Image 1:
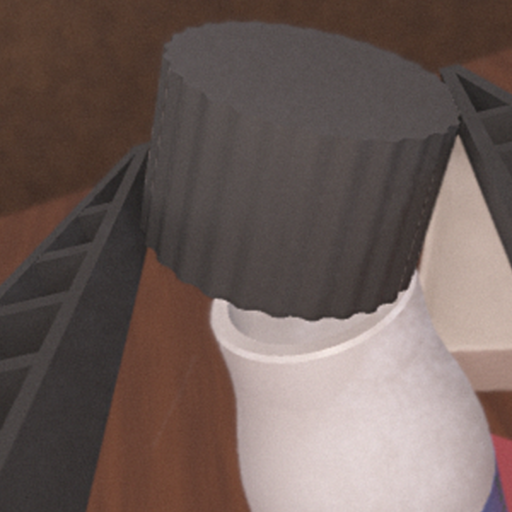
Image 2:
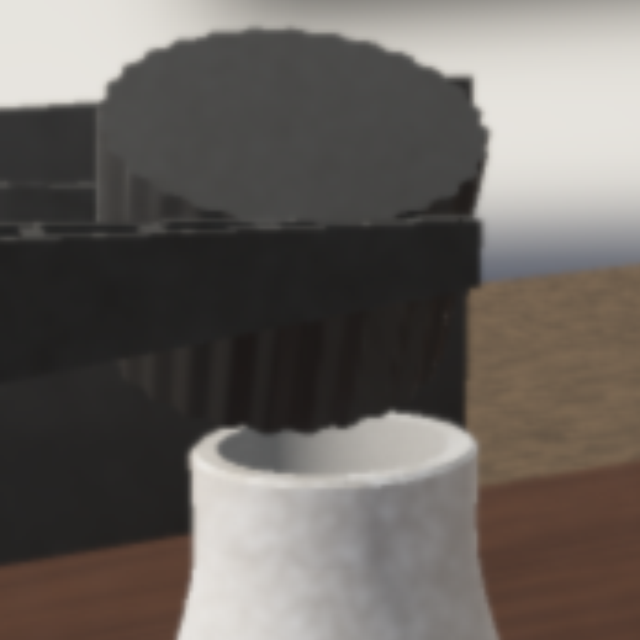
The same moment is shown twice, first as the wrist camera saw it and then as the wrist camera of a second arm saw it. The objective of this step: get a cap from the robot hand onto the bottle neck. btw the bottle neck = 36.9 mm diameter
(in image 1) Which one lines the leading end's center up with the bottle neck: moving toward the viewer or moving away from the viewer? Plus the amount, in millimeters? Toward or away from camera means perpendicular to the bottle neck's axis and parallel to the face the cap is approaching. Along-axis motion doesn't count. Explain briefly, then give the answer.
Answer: Image 1: leading end at [279, 232], bottle neck at [310, 284]
Image 2: leading end at [270, 321], bottle neck at [332, 443]
Let g be the gap along the axis, d the offset away from image 1's camera, and s the offset to the right in image 1
s ≈ -2.3 mm
In image 1 it looks 9.1 mm out along the axis: 0.82 g + 0.57 d + 0.01 s = 9.1
In image 2 it looks -7.6 mm across the axis (right is positive): 0.91 d + 0.42 s = -7.6
Solving: g = 16.2 mm, d = -7.3 mm
Answer: Away, 7.3 mm
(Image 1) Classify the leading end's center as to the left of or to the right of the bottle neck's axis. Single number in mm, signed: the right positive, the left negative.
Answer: -2.3
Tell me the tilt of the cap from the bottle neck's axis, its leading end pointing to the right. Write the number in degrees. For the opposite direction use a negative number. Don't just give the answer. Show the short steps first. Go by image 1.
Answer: Leading end at [279, 232]
20 mm back along its center line: [305, 118]
If it were straight, that would be at [242, 121]
The difference has a component of 60.7 px to the right
At about 6.79 px/mm, that's 60.7 / 6.79 = 8.9 mm
Its top leans asin(8.9 / 20) = 26° that way, so its leading end points to the left
Answer: -26
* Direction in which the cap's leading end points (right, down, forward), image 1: [-0.20, 0.89, 0.40]
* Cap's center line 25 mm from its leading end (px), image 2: [290, 136]
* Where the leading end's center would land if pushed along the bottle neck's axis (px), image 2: [273, 446]
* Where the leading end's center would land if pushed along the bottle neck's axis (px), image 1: [305, 312]
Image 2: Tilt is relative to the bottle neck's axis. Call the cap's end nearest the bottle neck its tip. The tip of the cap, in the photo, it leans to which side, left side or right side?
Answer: left
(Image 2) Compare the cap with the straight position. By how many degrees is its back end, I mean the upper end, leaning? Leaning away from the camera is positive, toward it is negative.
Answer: -26°
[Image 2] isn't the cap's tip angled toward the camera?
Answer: no
